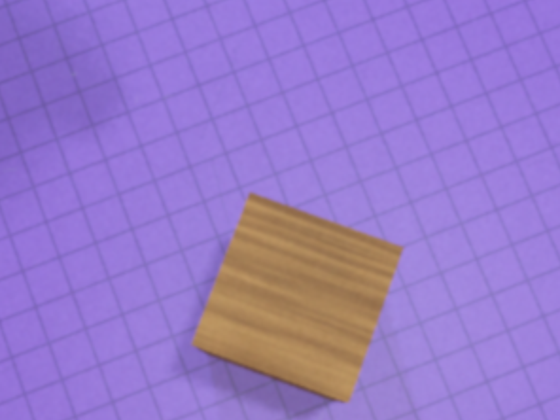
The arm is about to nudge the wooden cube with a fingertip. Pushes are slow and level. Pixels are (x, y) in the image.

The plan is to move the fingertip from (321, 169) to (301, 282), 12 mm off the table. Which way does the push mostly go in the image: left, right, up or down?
down

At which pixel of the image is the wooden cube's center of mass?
(295, 306)

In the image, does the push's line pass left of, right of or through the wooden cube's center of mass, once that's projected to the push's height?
Through it

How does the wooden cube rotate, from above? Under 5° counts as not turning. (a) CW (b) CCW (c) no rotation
c
